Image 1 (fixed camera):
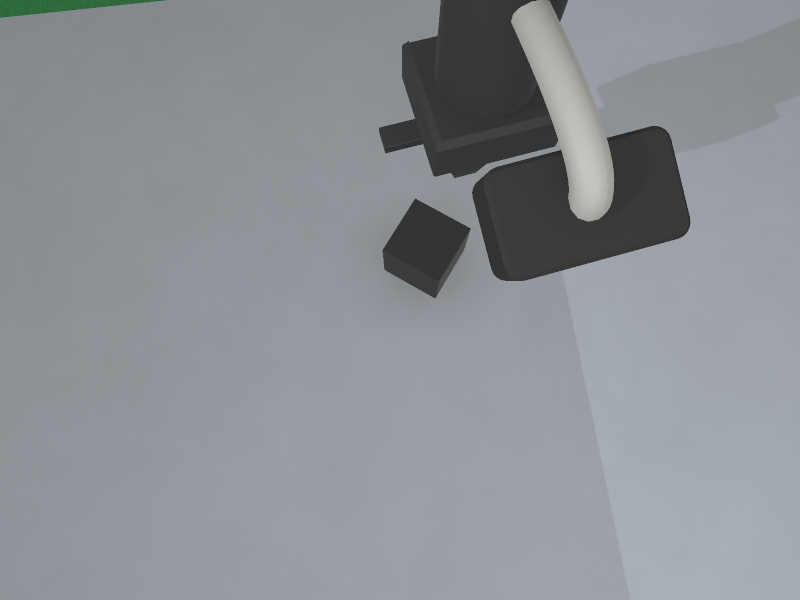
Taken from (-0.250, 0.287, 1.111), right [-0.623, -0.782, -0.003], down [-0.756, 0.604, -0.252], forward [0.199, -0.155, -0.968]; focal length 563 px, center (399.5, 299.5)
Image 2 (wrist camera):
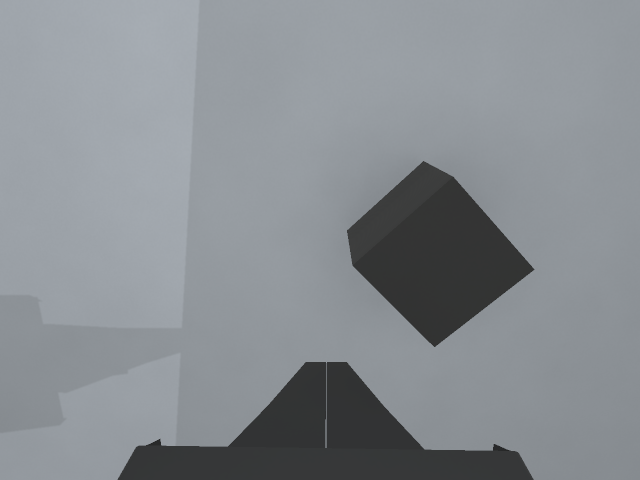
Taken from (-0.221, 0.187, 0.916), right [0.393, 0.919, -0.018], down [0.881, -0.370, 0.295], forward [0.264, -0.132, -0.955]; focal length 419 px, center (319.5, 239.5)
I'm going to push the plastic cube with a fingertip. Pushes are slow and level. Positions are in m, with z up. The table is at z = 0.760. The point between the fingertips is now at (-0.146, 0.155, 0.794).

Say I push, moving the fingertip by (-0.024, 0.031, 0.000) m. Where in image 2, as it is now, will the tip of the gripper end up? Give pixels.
(389, 270)

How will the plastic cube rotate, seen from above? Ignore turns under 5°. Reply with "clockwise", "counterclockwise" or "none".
clockwise
